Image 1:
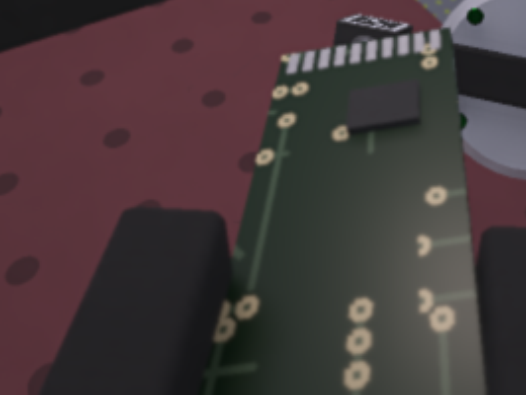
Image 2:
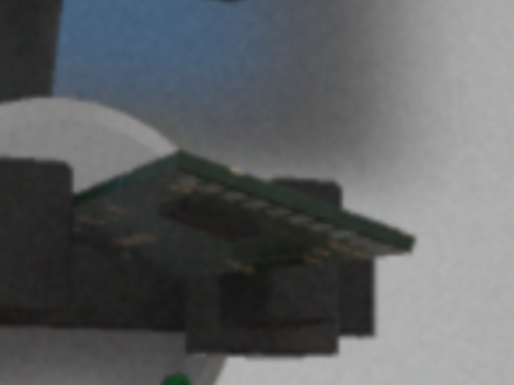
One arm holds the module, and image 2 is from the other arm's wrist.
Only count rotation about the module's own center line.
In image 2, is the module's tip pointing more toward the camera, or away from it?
Toward

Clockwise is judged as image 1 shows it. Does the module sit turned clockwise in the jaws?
No

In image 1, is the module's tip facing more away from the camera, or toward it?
Away
